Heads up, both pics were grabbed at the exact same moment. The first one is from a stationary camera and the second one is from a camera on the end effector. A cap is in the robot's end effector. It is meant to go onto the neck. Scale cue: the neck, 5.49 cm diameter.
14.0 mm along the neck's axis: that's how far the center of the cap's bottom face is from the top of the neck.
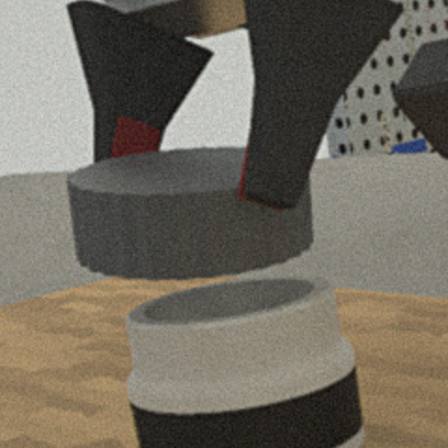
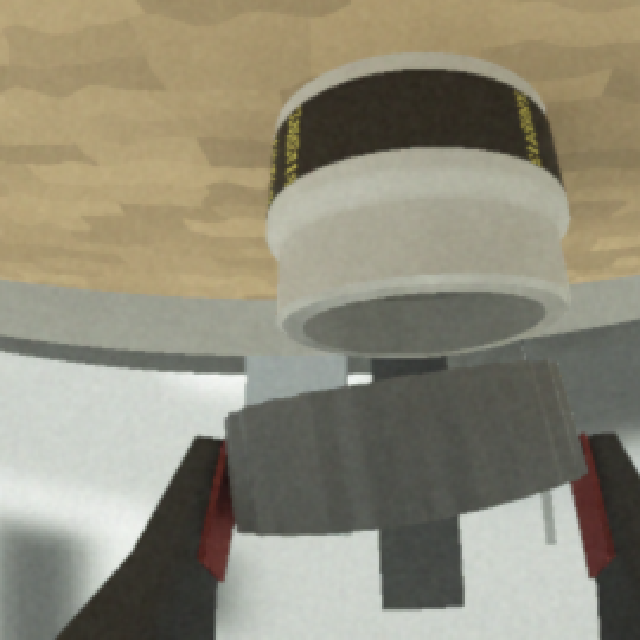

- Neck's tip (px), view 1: (229, 298)
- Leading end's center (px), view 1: (196, 247)
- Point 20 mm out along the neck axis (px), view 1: (217, 222)
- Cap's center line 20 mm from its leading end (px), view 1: (189, 170)
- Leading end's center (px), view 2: (393, 406)
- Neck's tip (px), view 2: (425, 329)
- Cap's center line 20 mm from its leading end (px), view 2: (413, 508)
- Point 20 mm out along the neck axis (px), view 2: (432, 433)
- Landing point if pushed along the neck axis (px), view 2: (390, 335)
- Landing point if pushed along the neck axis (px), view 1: (204, 300)

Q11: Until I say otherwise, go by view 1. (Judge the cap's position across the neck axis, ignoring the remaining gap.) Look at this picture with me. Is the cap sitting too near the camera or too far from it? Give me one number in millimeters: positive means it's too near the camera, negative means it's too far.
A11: -4 mm

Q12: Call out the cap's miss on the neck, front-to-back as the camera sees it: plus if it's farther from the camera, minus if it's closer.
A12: +4 mm

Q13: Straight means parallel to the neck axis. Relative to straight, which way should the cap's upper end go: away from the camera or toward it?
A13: Its upper end should go away from the camera.

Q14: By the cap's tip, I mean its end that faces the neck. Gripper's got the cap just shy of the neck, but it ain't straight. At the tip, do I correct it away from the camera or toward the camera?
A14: Toward

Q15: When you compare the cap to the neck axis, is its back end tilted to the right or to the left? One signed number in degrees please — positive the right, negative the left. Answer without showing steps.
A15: 4

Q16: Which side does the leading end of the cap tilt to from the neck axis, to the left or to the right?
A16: Left

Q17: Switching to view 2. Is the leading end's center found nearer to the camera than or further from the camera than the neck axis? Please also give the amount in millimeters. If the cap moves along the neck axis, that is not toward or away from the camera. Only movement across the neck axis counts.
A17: Further, 3 mm
